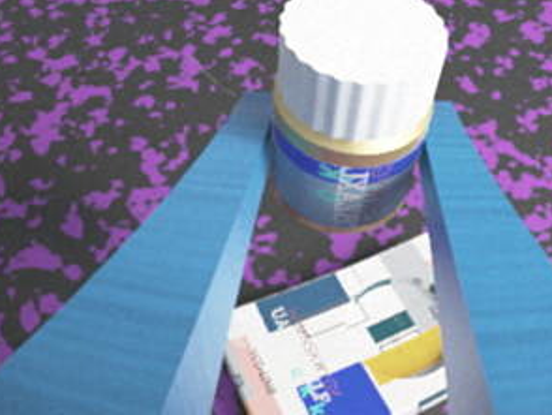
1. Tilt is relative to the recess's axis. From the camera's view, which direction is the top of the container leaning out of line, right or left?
Right
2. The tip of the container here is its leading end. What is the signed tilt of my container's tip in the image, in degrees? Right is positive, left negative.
-4°
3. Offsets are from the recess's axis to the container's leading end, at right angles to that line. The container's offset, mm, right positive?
-21.4 mm
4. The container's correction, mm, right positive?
21.4 mm
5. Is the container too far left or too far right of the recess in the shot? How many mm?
Left, 21.4 mm
